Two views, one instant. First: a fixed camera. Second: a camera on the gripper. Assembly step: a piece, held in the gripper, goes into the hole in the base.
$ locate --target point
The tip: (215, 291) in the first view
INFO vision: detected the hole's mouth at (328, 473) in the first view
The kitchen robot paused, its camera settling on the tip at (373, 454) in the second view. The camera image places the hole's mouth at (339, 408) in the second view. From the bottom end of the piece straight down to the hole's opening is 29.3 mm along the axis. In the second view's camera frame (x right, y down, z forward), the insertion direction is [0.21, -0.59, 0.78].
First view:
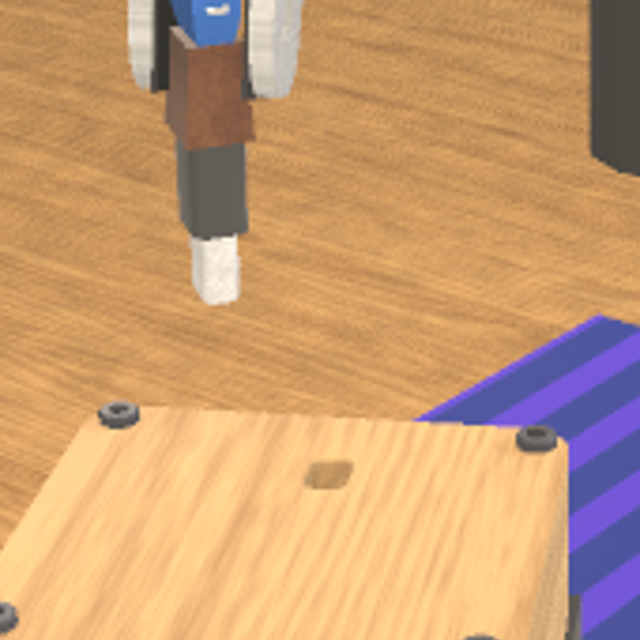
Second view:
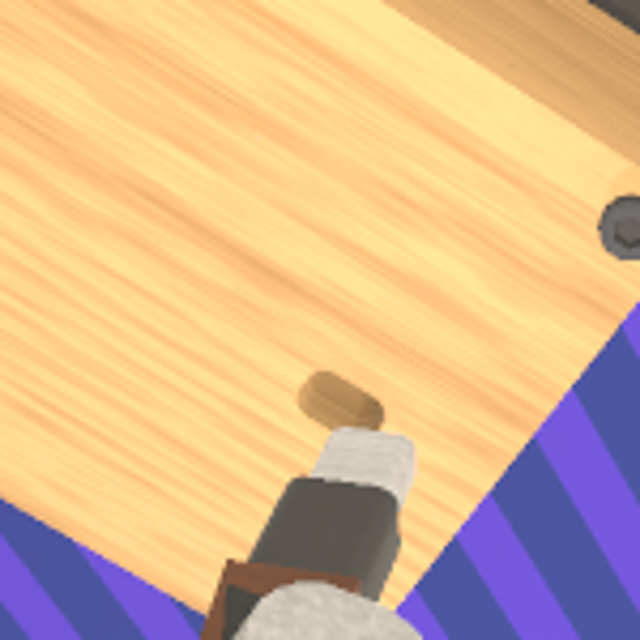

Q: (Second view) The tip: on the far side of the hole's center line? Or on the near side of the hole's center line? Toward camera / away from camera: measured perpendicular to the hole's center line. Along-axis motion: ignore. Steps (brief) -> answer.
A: The second view: tip at (373, 454), hole at (339, 408)
The first view: tip at (215, 291), hole at (328, 473)
Let g be the gap along the axis, d the offset away from the second view's camera, and s the offset to the right in the second view
s ≈ 4.9 mm
In the second view it looks 2.8 mm out along the axis: 0.55 g + 0.83 d - 0.02 s = 2.8
In the first view it looks 28.3 mm out along the axis: 0.88 g + 0.47 s = 28.3
Solving: g = 29.5 mm, d = -16.1 mm
So: near side

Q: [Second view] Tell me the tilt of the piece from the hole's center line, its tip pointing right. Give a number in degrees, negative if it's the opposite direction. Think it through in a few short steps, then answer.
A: Tip at (373, 454)
20 mm back along its center line: (316, 575)
If it were straight, that would be at (329, 576)
The difference has a component of 12.6 px left
At about 11.42 px/mm, that's 12.6 / 11.42 = 1.1 mm
Its rear end leans asin(1.1 / 20) = 3° that way, so its tip points right
So: +3

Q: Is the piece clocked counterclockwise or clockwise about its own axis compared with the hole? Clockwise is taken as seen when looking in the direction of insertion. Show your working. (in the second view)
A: Across its tip, its midline runs from (331, 448) to (415, 459)
Matched to the hole, that would run from (337, 430) to (409, 477)
So it's rolled about 31° counterclockwise
So: counterclockwise

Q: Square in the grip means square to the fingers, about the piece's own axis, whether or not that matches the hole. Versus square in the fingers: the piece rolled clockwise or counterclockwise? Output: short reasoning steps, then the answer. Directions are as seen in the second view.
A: Across its tip, its midline runs from (331, 448) to (415, 459)
Square in the fingers, that would run from (337, 430) to (409, 477)
So it's rolled about 31° counterclockwise
So: counterclockwise
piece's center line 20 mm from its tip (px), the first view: (211, 170)
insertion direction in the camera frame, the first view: [0.01, 0.90, 0.44]
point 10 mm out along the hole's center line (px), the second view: (320, 456)
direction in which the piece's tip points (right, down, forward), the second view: [0.26, -0.59, 0.77]
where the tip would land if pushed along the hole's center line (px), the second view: (426, 308)
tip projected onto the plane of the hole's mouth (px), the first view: (226, 462)

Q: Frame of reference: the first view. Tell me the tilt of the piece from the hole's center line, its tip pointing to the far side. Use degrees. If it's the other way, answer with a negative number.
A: +3
